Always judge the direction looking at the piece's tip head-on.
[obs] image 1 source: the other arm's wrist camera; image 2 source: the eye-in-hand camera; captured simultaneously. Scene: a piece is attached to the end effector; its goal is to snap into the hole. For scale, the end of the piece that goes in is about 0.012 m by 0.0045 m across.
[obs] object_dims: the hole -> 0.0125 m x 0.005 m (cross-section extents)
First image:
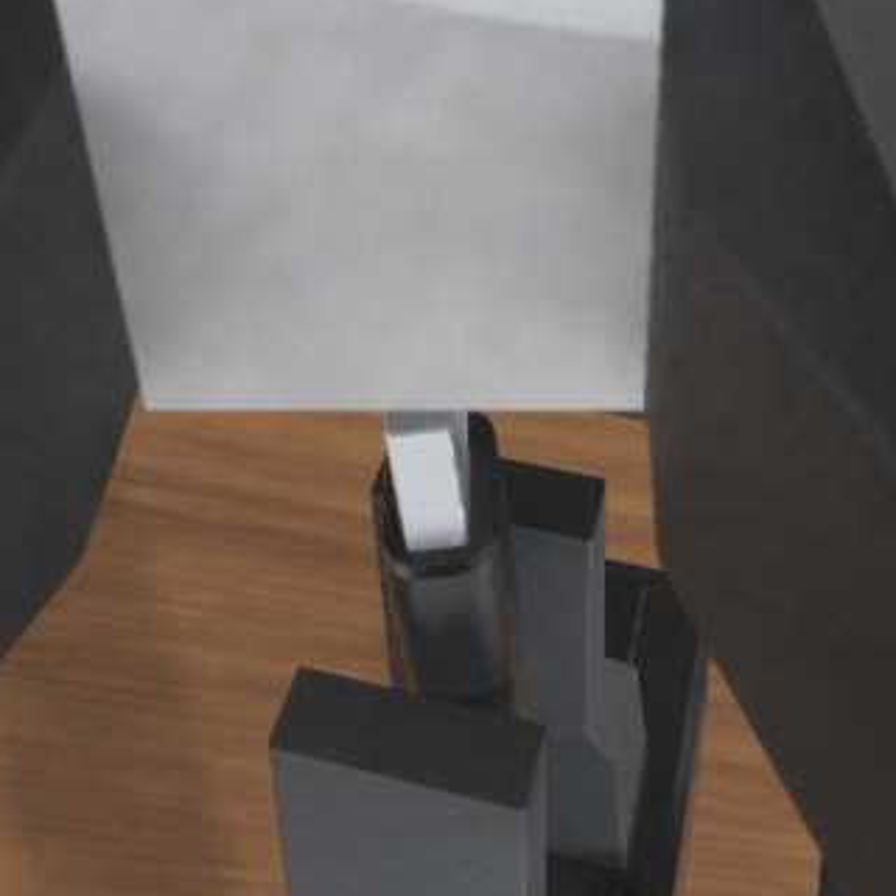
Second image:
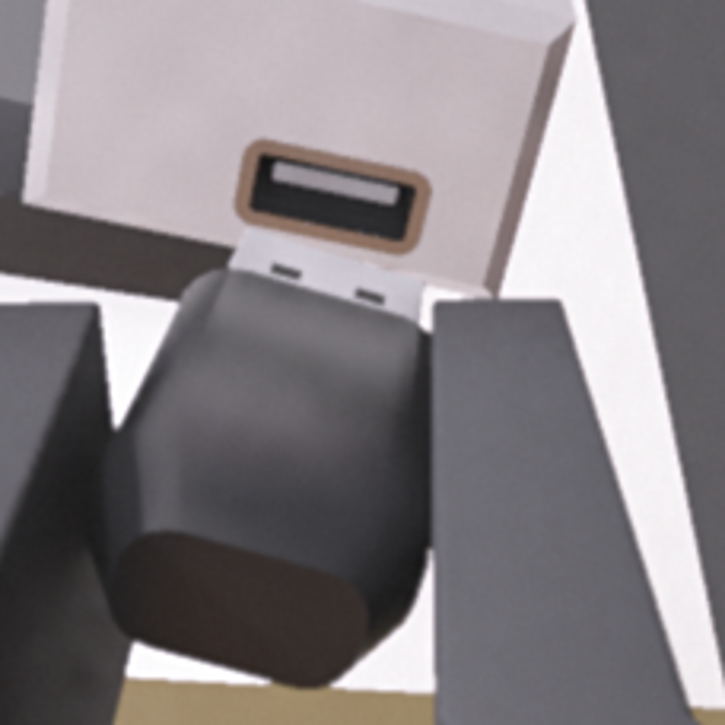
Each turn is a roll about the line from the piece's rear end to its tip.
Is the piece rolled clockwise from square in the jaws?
No

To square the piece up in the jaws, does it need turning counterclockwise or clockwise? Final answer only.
Clockwise
